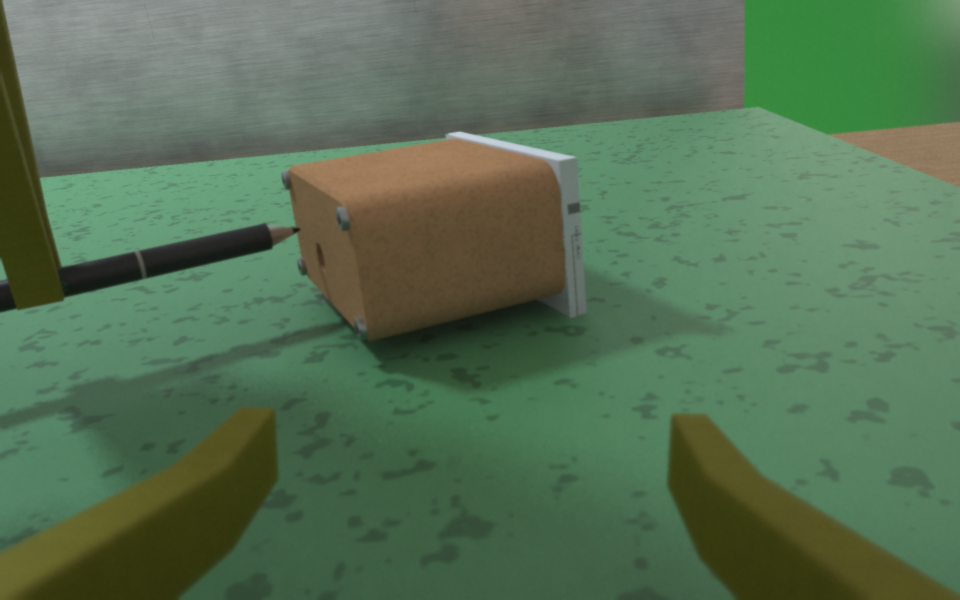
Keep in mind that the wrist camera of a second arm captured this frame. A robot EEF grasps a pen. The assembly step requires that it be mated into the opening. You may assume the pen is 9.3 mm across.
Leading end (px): (299, 229)
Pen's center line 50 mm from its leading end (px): (151, 262)
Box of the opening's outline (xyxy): [316, 242, 325, 271]
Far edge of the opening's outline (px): (317, 257)
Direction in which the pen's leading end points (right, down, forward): [0.85, -0.25, 0.46]
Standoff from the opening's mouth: 3.1 mm
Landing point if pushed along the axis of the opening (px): (308, 227)
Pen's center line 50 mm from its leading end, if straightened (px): (149, 258)

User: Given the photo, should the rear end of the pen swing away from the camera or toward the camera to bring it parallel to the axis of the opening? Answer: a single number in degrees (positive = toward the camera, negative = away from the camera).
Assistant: -7

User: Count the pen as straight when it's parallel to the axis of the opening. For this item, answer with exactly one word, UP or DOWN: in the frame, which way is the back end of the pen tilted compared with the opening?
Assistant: DOWN

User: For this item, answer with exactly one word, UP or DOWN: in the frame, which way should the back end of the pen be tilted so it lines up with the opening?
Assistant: UP

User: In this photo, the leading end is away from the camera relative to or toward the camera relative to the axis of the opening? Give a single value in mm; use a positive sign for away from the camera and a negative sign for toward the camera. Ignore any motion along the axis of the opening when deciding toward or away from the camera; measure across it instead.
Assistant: +10.3
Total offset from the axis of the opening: 15.0 mm
